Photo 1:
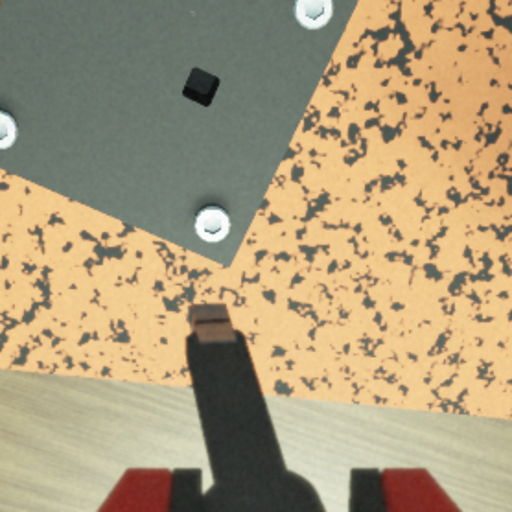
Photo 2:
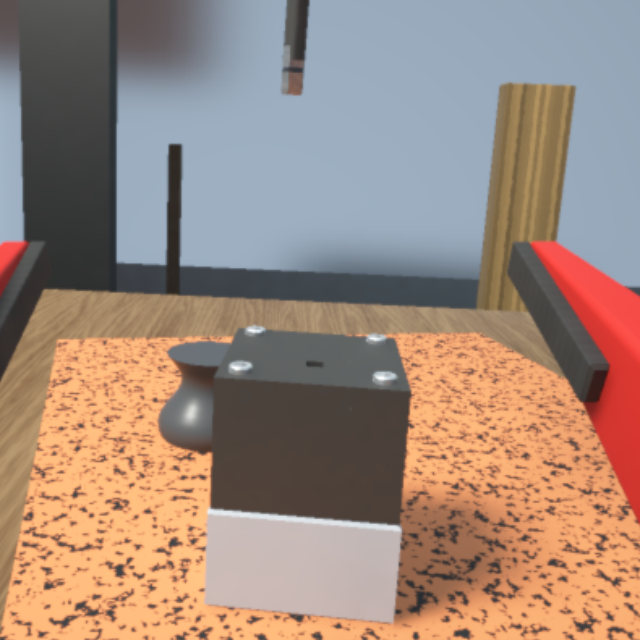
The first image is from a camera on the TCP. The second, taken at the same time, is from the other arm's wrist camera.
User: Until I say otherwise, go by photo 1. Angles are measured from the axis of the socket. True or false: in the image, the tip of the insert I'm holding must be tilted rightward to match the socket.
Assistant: True
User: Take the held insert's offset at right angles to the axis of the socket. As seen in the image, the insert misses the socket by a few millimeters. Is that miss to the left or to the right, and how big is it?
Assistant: To the left, 1.4 mm
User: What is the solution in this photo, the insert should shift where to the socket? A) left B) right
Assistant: B
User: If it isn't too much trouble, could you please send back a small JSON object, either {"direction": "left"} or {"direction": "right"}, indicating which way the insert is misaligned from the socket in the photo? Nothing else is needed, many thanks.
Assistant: {"direction": "left"}
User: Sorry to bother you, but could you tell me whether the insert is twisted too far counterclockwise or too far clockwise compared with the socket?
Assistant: Counterclockwise
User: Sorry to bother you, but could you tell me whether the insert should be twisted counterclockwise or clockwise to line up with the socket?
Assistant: Clockwise
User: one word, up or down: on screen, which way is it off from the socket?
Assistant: down
